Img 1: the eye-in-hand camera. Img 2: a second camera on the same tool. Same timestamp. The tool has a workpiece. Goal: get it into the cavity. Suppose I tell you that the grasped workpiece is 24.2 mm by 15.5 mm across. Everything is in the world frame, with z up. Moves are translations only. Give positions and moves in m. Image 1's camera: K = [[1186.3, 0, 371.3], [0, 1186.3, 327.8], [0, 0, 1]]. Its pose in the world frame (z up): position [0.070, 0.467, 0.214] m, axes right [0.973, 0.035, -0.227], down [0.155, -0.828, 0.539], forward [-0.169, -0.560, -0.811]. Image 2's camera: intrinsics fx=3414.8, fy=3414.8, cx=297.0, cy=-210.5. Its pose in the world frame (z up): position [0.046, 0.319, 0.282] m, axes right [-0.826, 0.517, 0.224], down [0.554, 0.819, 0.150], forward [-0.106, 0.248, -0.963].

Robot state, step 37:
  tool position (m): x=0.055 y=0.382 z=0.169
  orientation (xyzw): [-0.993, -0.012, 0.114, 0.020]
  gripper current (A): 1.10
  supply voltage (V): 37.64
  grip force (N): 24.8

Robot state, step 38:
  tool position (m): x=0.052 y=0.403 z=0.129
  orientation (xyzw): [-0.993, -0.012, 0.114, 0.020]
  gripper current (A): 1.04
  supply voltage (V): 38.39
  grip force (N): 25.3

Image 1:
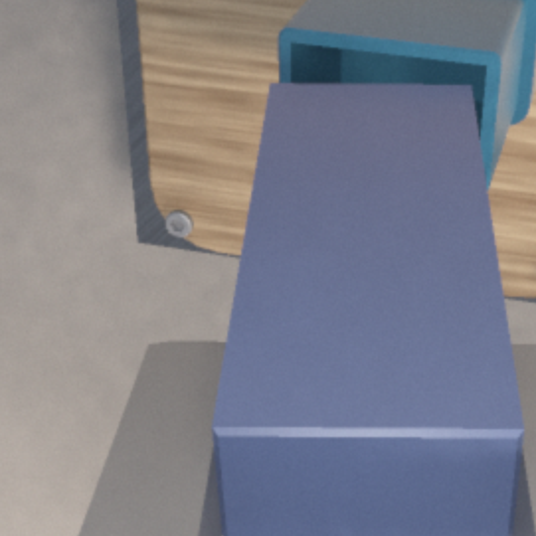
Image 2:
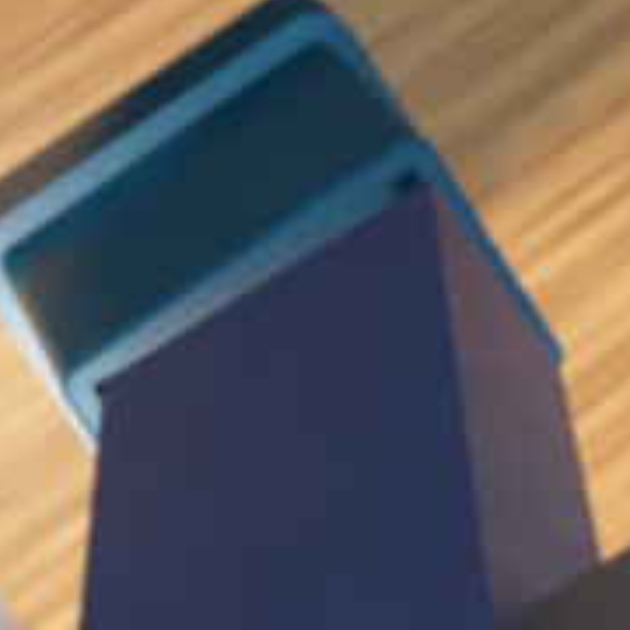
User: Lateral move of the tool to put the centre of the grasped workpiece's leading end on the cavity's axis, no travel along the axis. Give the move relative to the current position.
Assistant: x=0.001 y=0.001 z=0.000

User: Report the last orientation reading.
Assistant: [-0.993, -0.012, 0.114, 0.020]

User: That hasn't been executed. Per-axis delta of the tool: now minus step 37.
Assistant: x=-0.003 y=0.021 z=-0.040
